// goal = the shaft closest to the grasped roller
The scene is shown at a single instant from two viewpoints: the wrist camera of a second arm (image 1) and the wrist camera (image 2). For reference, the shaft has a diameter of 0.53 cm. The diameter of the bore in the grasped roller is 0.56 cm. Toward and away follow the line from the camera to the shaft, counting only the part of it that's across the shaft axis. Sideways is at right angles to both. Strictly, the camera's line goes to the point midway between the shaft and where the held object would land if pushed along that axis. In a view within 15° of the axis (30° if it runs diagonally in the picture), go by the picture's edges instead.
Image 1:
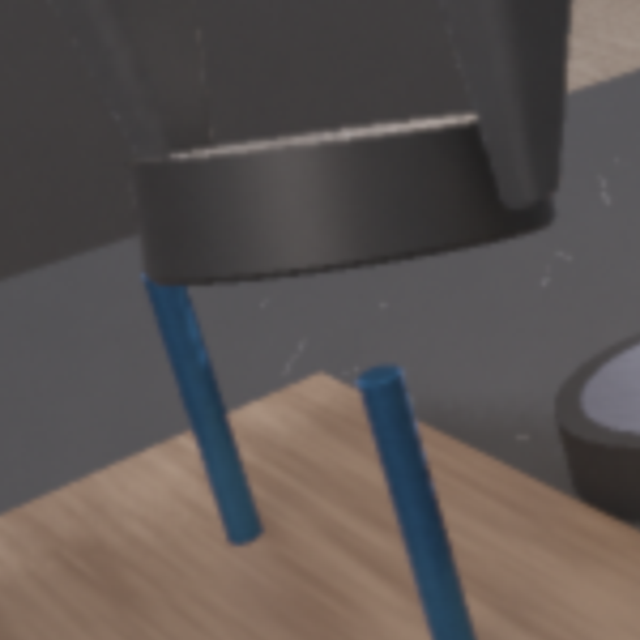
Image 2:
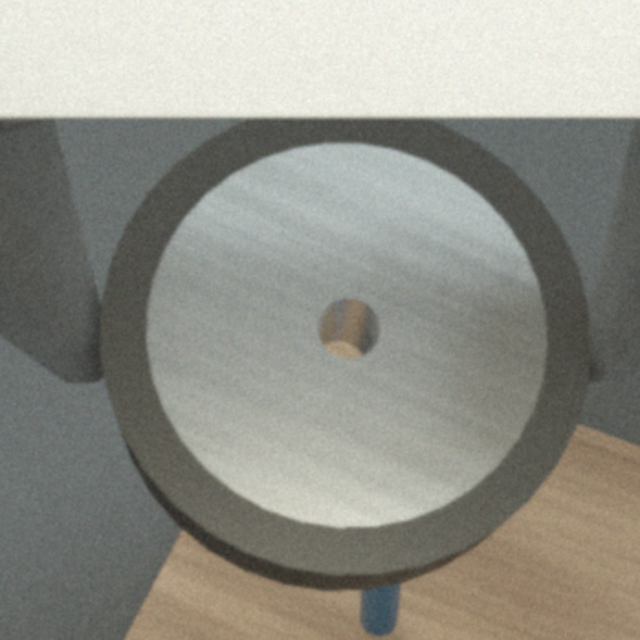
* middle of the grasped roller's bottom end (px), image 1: [357, 251]
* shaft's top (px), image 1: [378, 373]
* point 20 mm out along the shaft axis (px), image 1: [333, 214]
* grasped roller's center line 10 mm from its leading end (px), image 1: [344, 161]
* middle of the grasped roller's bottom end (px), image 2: [337, 368]
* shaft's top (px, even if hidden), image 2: [387, 477]
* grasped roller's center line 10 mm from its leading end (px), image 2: [346, 338]
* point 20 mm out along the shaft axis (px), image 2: [393, 384]
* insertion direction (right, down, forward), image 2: [0.00, 0.49, 0.87]
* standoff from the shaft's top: 0.017 m
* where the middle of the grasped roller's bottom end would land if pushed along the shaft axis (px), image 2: [338, 449]
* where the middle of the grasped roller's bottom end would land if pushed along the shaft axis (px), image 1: [396, 389]
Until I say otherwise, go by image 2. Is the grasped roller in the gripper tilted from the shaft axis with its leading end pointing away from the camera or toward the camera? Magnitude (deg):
14.7° away
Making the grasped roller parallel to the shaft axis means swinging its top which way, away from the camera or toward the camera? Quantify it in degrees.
14.7° away
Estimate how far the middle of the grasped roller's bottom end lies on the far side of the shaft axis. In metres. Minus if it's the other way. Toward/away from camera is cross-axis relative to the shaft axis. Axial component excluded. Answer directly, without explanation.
0.003
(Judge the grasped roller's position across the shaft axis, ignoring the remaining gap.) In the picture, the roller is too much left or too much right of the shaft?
Too much left
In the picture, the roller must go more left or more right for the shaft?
More right
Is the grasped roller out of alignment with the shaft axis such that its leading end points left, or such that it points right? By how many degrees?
5.2° left
